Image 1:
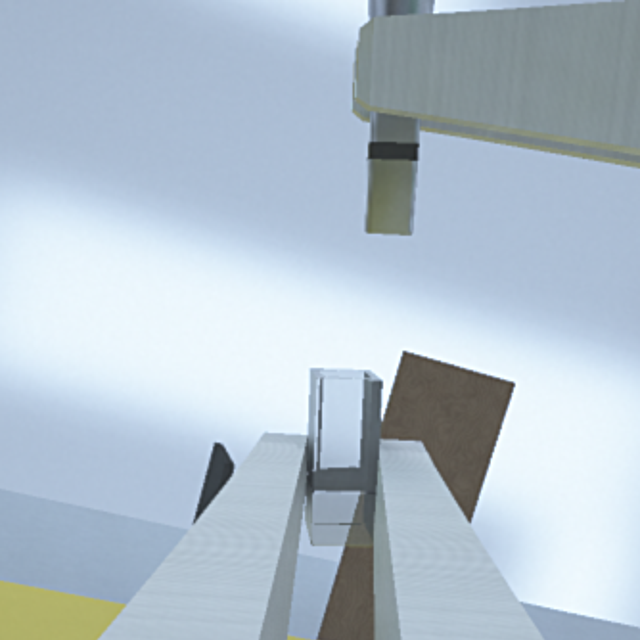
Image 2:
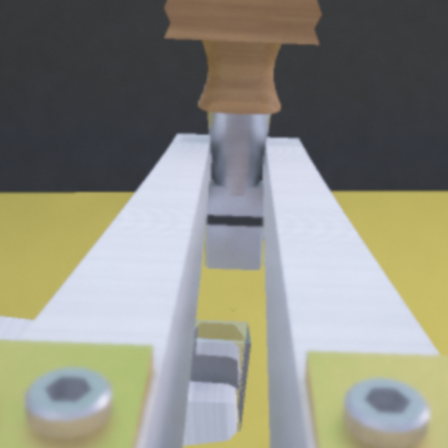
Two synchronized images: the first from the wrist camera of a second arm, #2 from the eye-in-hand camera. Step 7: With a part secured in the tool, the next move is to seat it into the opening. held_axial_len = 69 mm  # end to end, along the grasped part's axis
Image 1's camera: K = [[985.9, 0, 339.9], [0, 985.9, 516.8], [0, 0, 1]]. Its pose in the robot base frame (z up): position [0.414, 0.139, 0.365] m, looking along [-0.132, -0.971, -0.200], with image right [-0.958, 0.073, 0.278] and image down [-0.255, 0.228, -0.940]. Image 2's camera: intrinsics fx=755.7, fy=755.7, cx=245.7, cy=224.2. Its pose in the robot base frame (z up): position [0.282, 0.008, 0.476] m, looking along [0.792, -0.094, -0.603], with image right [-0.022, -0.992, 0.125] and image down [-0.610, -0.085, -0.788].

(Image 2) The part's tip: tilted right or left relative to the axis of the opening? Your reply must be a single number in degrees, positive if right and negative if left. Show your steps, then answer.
Tip at (233, 262)
50 mm back along its center line: (243, 10)
If it were straight, that would be at (259, 11)
The difference has a component of 16.2 px left
At about 5.63 px/mm, that's 16.2 / 5.63 = 2.9 mm
Its rear end leans asin(2.9 / 50) = 3° that way, so its tip points right
Final answer: 3
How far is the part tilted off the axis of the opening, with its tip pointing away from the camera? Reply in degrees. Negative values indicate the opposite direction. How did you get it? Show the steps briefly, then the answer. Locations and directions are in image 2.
Tip at (233, 262)
50 mm back along its center line: (243, 10)
If it were straight, that would be at (259, 11)
The difference has a component of 0.2 px toward the camera
At about 0.79 px/mm, that's 0.2 / 0.79 = 0.3 mm
Its rear end leans asin(0.3 / 50) = 0° that way
Final answer: 0
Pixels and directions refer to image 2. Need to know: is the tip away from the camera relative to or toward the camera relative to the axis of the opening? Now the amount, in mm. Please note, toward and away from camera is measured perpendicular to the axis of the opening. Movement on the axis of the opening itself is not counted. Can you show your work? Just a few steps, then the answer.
Image 2: tip at (233, 262), opening at (217, 331)
Image 1: tip at (387, 233), opening at (344, 373)
Let g be the gap along the axis, d the offset away from image 2's camera, and s the offset to the right in image 2
s ≈ 1.9 mm
In image 2 it looks 14.1 mm out along the axis: 0.85 g + 0.53 d = 14.1
In image 1 it looks 5.1 mm across the axis (right is positive): -1.0 d - 0.01 s = 5.1
Solving: g = 19.8 mm, d = -5.1 mm
Final answer: Toward, 5.1 mm
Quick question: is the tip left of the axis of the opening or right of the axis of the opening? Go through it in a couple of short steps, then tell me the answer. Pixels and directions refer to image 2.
Tip at (233, 262), opening at (217, 331)
Gap along the axis ≈ 19.7 mm
Pushed straight in, it lands at (224, 344)
Its miss has a component of 8.6 px right
Scale that way ≈ 4.6 px/mm
Offset = 8.6 / 4.6 = 1.9 mm
Final answer: Right
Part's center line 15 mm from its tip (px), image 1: (394, 119)
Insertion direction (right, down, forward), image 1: [-0.04, 0.97, 0.24]
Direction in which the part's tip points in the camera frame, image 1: [-0.05, 0.95, 0.30]
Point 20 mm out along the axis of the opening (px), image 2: (225, 249)
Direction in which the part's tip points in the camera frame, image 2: [-0.04, 0.91, 0.40]
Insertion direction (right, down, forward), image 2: [-0.10, 0.91, 0.40]
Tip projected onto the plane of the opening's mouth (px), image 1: (380, 374)
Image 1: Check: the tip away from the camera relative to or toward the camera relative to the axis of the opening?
Away
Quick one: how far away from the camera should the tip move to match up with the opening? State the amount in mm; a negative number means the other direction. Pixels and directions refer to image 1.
-2.0
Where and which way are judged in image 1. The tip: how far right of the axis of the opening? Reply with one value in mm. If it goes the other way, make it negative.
5.1
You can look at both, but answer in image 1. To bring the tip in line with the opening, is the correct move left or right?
Left
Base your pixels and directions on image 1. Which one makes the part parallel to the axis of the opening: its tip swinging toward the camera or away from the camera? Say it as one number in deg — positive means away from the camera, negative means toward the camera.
-3
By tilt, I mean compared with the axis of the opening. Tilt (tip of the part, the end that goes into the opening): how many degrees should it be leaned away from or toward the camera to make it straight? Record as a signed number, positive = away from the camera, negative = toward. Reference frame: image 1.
-3°
